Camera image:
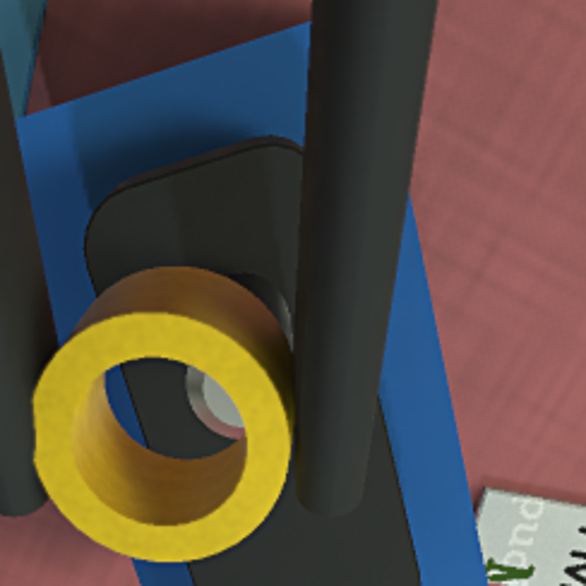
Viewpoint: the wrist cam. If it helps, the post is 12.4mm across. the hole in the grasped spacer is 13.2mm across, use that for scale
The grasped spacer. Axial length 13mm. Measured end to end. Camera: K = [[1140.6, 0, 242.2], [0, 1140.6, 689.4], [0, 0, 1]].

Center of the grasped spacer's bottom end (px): [182, 385]
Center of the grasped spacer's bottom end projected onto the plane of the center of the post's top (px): [194, 319]
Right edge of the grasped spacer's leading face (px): [297, 388]
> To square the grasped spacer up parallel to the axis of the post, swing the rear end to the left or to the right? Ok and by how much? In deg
Right, 5 degrees
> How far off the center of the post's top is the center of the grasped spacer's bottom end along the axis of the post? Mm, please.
Can't tell exactly when looking along the axis: roughly 22 to 35 mm. A look from the side would settle it.
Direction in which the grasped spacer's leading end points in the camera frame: [0.09, -0.56, 0.83]
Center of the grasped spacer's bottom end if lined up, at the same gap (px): [243, 467]
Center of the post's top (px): [243, 387]
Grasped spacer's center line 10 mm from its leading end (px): [164, 429]
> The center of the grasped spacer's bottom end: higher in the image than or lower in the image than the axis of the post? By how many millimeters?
Higher, 7.1 mm
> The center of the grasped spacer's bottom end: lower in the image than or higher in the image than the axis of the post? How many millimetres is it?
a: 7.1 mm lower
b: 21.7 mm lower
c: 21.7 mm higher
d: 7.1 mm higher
d
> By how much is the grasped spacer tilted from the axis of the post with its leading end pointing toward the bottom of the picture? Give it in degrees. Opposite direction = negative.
-5
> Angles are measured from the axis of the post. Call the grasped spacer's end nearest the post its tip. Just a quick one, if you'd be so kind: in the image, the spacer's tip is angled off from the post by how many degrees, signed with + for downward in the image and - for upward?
-5°
